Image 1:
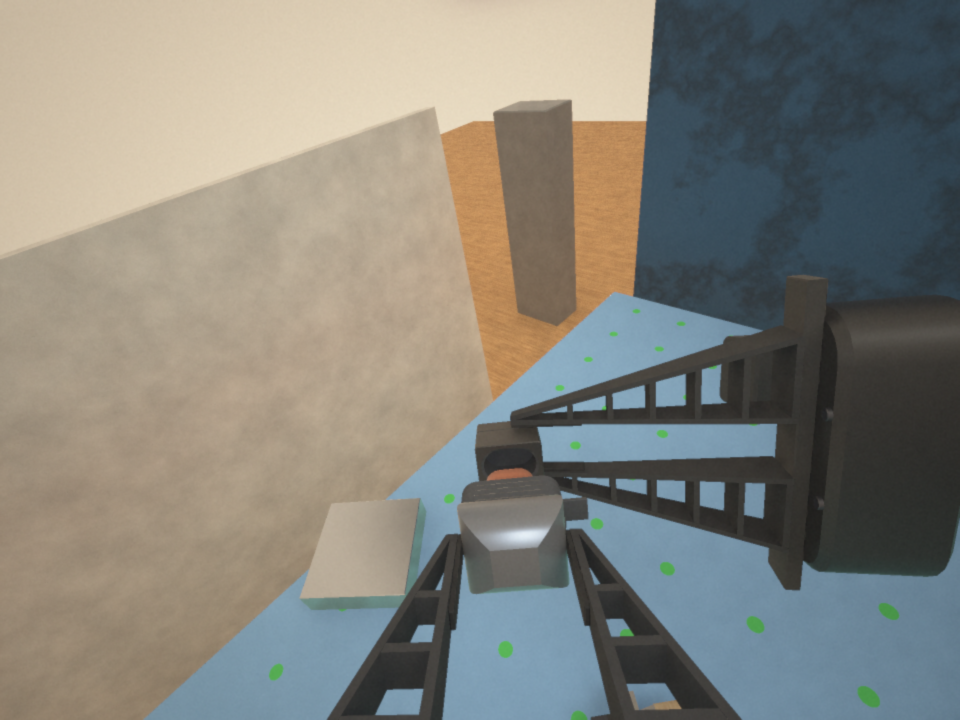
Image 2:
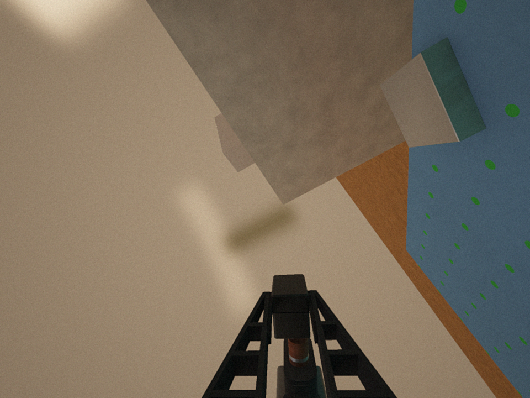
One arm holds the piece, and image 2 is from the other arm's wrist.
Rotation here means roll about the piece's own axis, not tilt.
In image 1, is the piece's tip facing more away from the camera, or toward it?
away

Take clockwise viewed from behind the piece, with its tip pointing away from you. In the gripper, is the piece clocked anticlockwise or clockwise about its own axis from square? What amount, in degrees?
anticlockwise, 3°

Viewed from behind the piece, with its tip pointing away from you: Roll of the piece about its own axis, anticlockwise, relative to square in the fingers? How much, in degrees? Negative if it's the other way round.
3
